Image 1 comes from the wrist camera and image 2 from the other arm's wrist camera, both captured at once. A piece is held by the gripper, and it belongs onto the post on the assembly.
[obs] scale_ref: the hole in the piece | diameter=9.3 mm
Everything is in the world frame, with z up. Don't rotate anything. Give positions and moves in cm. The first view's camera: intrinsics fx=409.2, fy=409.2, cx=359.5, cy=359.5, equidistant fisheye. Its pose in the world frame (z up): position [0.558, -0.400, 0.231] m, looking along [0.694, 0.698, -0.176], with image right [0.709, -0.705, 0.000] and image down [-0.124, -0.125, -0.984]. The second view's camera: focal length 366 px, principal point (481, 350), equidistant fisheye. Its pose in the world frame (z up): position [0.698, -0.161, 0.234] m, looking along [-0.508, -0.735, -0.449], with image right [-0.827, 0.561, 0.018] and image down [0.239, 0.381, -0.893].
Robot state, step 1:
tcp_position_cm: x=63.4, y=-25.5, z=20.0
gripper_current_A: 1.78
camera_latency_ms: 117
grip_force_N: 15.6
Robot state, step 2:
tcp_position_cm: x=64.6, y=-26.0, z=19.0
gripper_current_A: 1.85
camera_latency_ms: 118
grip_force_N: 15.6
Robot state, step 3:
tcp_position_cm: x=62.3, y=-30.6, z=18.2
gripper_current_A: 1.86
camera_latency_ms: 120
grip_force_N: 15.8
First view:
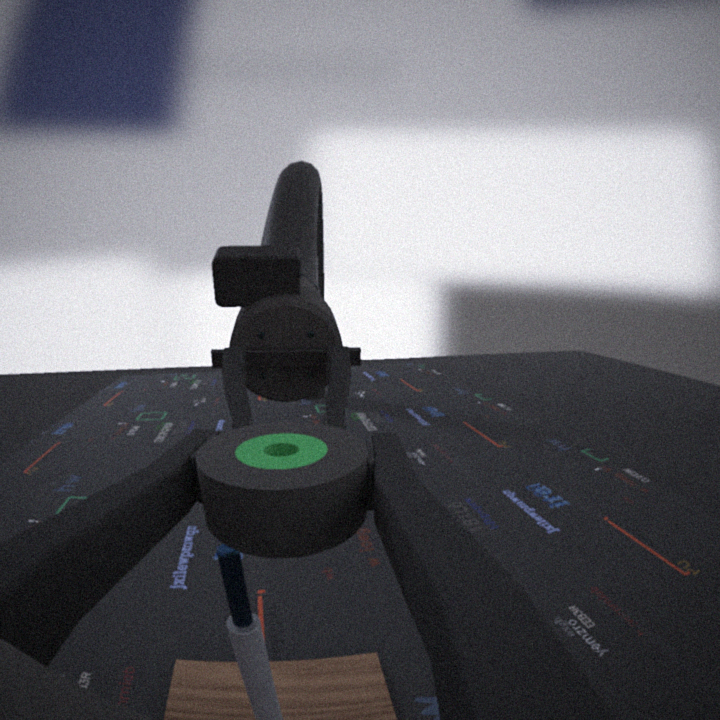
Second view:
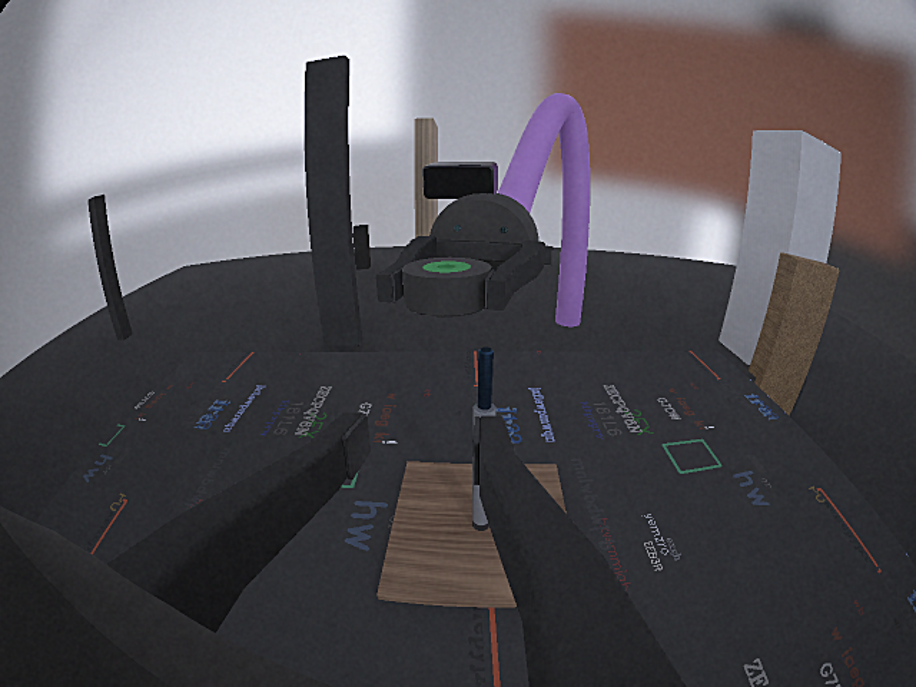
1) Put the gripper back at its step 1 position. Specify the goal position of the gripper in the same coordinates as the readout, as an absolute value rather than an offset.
x=63.4, y=-25.5, z=20.0

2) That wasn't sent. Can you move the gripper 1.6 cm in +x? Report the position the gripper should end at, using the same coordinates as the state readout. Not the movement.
x=63.9, y=-30.6, z=18.2

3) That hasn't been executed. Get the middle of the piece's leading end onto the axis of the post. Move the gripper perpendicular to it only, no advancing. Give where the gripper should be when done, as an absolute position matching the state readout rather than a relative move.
x=61.3, y=-28.4, z=18.2
